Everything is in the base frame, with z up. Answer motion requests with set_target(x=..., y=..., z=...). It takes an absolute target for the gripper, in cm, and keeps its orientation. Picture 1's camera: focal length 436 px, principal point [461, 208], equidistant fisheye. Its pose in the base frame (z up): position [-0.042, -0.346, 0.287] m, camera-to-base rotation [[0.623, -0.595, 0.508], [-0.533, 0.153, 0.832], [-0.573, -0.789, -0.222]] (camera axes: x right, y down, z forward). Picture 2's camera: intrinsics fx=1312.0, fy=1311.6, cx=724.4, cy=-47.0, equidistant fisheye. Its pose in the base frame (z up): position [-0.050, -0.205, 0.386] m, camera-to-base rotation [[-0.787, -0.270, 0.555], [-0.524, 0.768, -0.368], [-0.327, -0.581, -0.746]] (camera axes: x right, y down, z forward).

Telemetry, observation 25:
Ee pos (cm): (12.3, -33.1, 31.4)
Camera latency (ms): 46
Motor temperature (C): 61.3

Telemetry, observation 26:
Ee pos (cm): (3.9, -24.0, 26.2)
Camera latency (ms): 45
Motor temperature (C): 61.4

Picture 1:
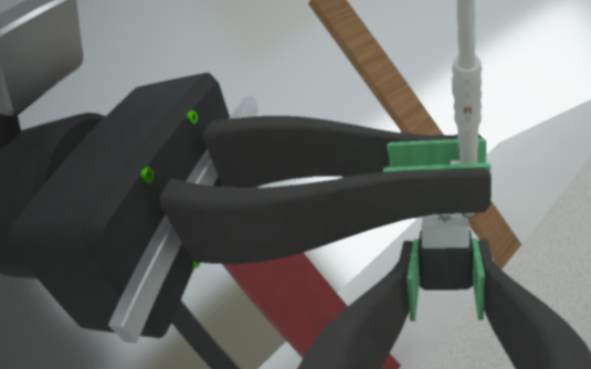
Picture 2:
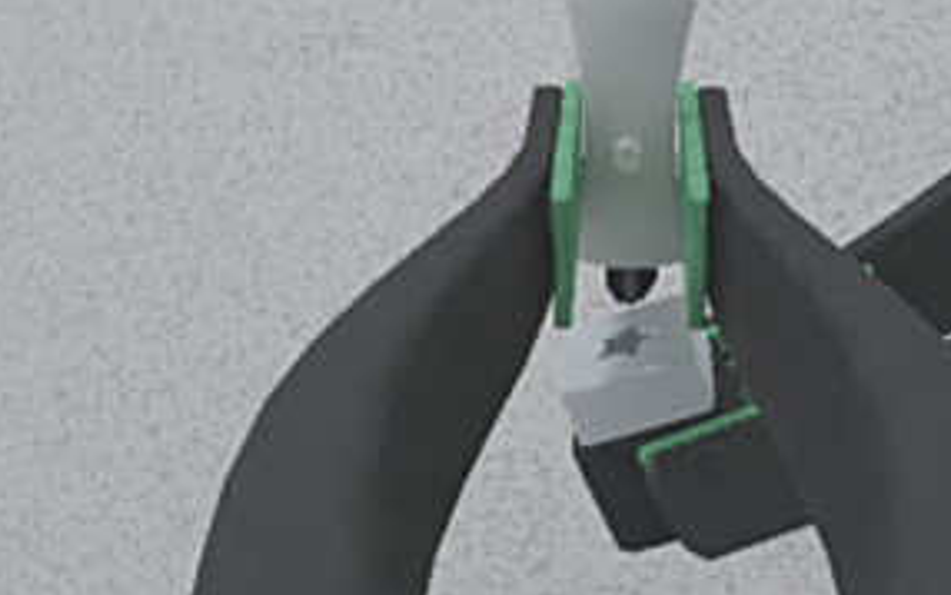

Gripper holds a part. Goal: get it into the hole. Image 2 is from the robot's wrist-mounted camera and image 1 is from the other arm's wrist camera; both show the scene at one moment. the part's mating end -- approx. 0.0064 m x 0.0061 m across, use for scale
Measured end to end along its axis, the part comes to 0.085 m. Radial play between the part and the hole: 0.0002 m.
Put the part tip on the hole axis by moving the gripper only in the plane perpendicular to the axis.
set_target(x=3.4, y=-23.5, z=26.7)
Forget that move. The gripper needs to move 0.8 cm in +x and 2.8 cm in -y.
set_target(x=4.7, y=-26.8, z=26.2)
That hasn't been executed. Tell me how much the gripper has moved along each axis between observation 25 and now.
(-8.4, 9.1, -5.2)
